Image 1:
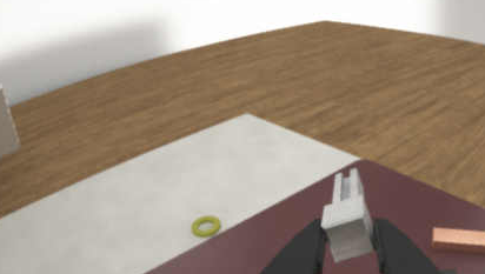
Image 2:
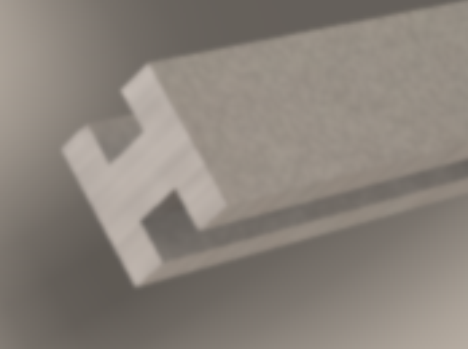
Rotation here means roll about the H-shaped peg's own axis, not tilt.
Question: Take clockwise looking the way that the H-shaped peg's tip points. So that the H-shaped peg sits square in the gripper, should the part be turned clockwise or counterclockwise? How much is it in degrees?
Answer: Clockwise, 18°
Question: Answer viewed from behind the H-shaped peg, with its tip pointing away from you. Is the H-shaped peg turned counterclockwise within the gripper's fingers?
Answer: Yes
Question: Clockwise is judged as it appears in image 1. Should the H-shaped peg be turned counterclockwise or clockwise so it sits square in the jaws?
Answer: Clockwise
